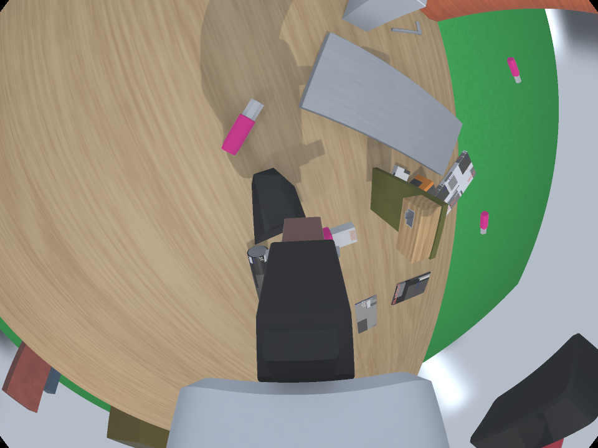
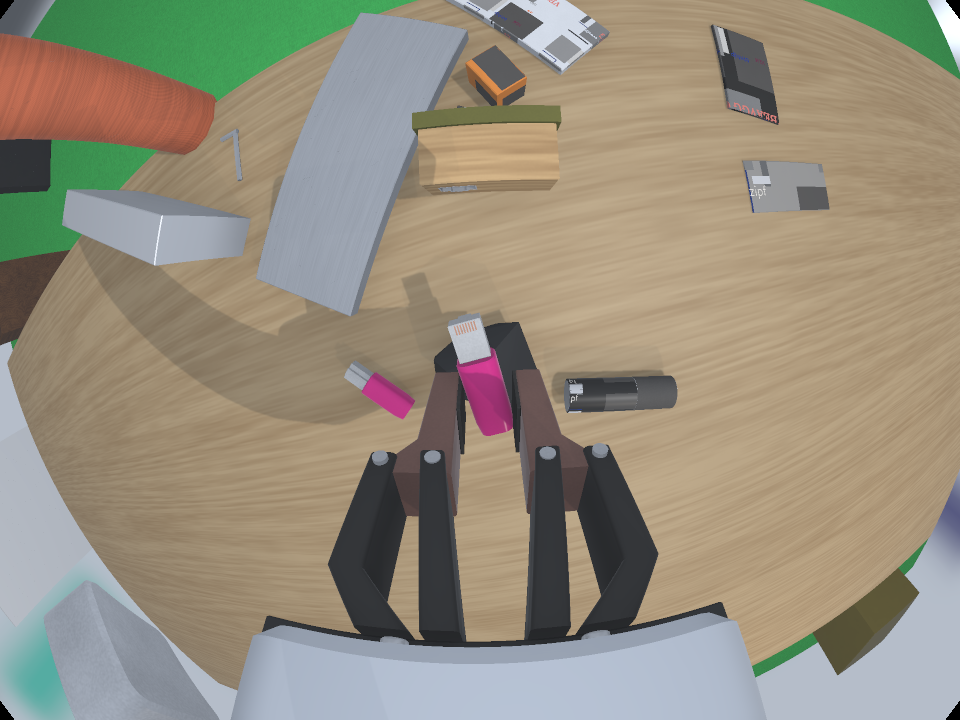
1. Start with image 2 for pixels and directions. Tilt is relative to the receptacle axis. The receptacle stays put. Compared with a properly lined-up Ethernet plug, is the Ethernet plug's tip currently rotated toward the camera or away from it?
The tip is rotated 7° toward the camera.
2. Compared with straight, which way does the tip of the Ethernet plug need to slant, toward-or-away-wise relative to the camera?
Away from the camera
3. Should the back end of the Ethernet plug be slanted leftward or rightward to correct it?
It should be slanted leftward.
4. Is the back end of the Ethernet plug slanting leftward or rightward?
It slants rightward.
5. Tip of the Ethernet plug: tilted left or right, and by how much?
Left by 14°
